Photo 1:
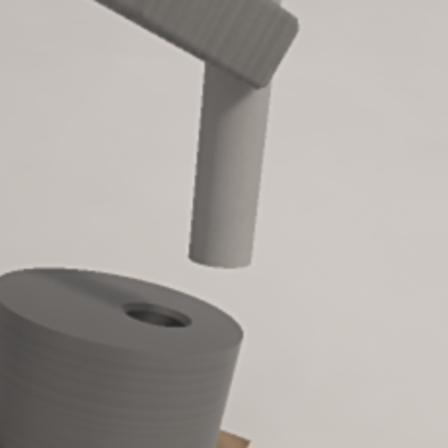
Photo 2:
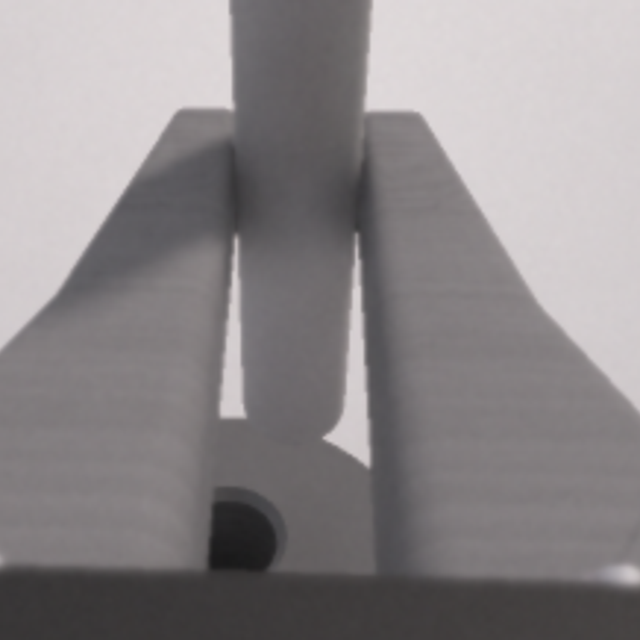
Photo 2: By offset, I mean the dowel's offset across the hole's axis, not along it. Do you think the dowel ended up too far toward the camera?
No

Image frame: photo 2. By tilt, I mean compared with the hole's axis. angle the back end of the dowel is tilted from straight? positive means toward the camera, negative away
+8°

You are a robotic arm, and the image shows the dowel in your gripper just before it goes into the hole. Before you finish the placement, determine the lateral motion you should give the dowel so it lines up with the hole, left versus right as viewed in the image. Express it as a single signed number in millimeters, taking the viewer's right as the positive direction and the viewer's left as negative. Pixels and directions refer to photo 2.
-10 mm

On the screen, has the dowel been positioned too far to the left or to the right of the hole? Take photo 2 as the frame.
It has been positioned too far to the right.
